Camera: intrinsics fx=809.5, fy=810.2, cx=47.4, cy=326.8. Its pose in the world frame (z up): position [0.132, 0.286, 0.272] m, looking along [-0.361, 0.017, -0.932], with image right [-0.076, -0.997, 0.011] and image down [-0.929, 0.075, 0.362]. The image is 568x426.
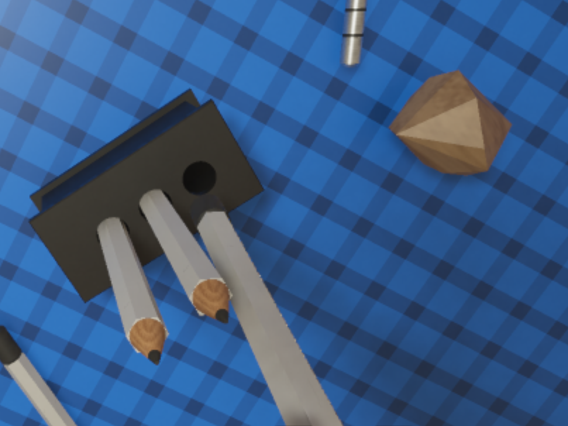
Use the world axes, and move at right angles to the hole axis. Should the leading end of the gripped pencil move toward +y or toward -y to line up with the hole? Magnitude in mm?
-y, 2.6 mm

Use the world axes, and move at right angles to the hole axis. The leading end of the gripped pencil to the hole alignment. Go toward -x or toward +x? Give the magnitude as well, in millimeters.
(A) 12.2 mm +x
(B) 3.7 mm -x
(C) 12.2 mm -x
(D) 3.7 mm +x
D

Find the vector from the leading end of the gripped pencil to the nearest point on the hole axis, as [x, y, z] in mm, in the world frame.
[3.7, -2.6, 0.0]
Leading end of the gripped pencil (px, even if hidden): (205, 208)
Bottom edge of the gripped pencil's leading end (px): (204, 220)
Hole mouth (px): (199, 178)
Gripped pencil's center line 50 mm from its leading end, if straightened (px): (250, 260)

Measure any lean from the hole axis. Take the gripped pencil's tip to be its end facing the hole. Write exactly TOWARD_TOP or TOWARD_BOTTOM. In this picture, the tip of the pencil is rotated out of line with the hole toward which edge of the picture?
TOWARD_TOP
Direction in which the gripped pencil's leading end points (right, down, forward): [0.00, -0.47, 0.88]
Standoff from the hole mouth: 22.7 mm
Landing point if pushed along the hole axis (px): (190, 191)

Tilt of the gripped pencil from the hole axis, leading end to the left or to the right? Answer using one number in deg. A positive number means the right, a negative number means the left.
1

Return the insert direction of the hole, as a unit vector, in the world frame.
[0.00, 0.00, -1.00]

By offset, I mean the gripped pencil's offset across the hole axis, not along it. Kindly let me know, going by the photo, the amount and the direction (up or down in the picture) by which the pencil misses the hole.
Down, 3.8 mm
